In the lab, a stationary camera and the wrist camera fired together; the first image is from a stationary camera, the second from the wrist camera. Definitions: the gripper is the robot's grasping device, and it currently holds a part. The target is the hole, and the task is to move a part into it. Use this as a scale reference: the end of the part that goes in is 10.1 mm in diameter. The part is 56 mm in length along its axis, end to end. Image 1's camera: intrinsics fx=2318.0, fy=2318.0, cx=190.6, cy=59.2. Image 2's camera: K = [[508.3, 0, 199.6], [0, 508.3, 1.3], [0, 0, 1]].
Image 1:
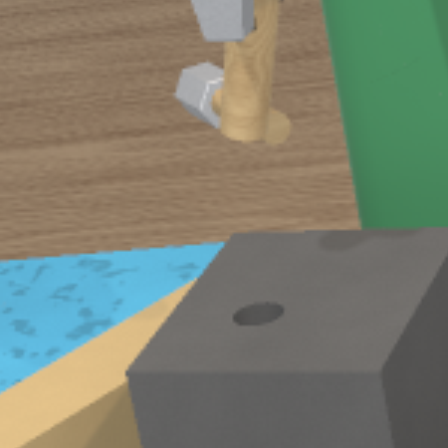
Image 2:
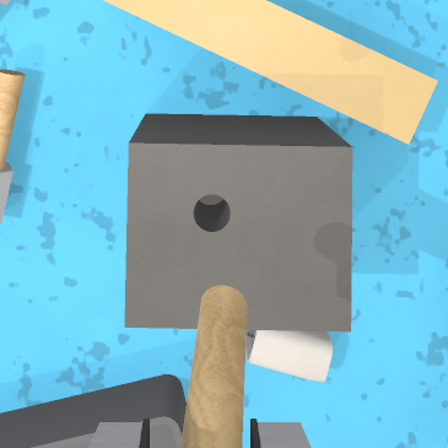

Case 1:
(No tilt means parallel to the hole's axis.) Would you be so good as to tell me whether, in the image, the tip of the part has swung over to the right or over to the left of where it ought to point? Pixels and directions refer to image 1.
It has swung 13° over to the left.
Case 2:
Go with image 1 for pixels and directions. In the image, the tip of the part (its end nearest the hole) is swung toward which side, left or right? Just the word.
left
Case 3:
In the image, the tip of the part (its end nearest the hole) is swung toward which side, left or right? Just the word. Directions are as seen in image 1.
left
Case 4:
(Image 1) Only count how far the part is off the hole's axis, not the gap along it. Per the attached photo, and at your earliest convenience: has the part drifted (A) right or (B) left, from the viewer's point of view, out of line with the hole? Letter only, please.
A
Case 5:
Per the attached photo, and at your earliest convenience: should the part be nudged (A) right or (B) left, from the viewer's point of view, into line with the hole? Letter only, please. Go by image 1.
B
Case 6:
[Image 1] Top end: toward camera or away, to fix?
away
